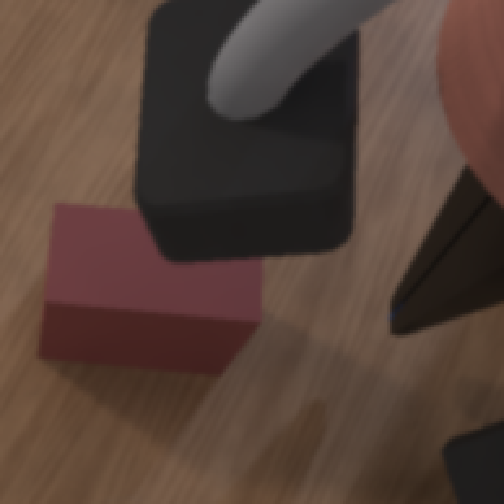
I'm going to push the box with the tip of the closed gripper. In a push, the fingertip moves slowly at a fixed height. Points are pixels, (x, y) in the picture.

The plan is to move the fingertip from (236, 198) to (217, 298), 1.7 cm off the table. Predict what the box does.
It slides, and turns clockwise by about 30° (seen from above).
